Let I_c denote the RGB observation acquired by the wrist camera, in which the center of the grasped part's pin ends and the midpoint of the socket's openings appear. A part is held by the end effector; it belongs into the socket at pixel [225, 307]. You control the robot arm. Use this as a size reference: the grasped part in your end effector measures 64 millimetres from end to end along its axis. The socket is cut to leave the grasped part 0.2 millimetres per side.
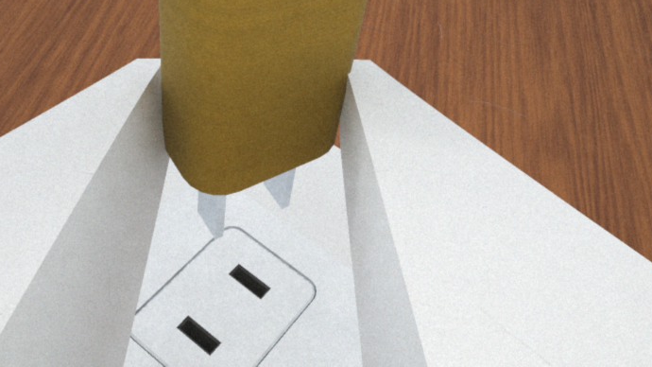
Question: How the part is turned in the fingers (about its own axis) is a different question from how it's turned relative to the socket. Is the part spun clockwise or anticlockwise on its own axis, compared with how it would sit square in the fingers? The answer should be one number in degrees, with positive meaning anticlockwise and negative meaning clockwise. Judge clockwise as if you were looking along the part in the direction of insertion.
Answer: 32
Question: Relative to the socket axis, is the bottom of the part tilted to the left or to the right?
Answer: left
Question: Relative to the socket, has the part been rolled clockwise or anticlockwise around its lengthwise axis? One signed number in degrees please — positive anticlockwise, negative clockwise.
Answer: -20
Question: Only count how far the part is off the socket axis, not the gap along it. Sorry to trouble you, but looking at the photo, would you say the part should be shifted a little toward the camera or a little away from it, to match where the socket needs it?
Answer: toward
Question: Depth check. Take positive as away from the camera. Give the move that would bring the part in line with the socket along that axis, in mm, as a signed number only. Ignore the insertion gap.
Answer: -12
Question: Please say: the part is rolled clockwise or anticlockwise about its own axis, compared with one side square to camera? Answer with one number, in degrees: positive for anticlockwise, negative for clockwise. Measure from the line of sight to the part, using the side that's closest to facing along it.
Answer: 34
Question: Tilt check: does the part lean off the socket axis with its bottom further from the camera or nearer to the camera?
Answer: nearer
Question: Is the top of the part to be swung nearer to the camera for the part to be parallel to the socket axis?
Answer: yes
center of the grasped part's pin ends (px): (243, 210)
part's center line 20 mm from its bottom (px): (252, 131)
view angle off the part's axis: 36°
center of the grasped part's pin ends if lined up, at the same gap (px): (225, 271)
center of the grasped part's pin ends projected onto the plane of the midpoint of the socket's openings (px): (241, 247)
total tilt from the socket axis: 3°
